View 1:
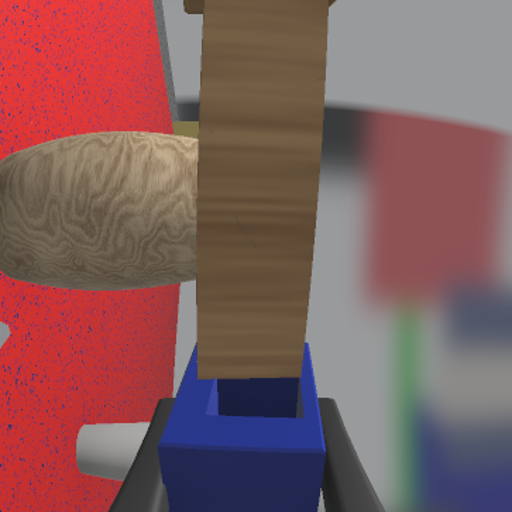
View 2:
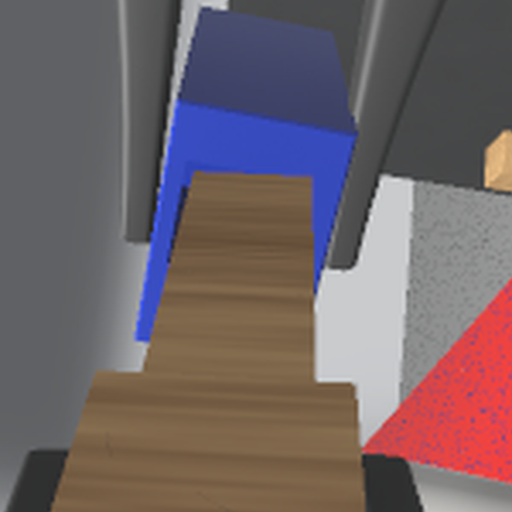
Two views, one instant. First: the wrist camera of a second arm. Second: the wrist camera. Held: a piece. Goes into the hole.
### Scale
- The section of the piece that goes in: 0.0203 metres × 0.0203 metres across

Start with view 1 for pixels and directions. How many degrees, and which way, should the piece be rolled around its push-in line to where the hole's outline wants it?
10° clockwise.
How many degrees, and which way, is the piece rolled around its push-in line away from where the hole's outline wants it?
10° counterclockwise.
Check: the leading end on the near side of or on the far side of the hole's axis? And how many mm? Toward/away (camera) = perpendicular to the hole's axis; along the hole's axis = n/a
near side, 5.1 mm
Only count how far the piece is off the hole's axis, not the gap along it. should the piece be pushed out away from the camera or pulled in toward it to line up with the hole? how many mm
pushed out away from the camera, 5.1 mm
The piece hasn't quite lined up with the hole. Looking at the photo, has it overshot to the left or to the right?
It has overshot to the left.
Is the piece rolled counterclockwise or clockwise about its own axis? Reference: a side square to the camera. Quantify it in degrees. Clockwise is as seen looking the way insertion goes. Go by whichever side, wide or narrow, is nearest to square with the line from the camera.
counterclockwise, 7°
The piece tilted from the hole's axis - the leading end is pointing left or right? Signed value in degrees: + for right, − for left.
-2
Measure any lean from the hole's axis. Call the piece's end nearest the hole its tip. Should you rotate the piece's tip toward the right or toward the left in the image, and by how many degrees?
Toward the right, 2°
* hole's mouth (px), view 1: [256, 391]
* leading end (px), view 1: [244, 354]
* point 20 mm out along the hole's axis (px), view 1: [257, 312]
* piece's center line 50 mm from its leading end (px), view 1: [255, 109]
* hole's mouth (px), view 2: [232, 222]
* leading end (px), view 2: [250, 227]
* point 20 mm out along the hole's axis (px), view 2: [229, 270]
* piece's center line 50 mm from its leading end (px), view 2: [234, 375]
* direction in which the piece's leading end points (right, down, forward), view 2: [0.05, -0.49, 0.87]
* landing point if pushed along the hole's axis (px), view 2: [251, 200]
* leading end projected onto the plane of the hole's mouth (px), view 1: [244, 402]
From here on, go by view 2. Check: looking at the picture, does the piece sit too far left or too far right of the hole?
Too far right
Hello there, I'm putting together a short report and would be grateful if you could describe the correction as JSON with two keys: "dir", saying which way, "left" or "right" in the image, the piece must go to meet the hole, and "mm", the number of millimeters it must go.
{"dir": "left", "mm": 3.4}
